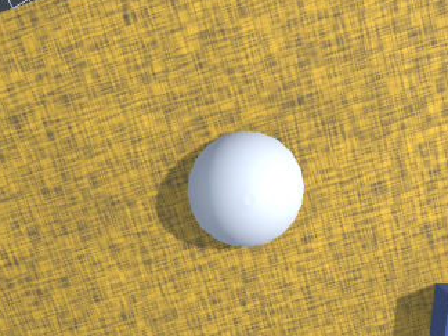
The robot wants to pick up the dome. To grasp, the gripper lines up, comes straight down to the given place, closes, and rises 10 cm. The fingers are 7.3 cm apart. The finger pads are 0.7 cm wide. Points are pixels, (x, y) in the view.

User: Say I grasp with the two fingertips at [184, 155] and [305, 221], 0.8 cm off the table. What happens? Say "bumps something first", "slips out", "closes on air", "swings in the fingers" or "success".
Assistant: success
